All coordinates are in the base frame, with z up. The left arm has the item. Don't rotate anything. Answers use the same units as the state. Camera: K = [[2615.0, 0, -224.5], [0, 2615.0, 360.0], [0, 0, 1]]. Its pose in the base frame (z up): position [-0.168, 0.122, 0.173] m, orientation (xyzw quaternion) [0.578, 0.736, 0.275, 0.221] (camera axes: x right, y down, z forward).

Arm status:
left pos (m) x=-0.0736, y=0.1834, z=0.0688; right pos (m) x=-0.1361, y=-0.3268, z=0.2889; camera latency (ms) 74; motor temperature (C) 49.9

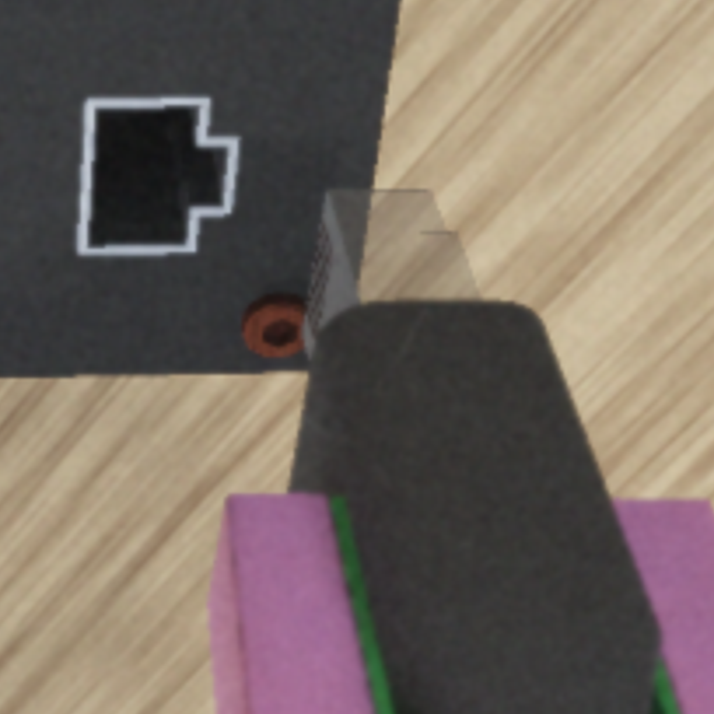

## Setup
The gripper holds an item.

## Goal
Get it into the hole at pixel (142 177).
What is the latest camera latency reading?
74 ms
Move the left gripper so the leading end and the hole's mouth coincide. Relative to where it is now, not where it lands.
x=0.0048, y=-0.0123, z=-0.0110
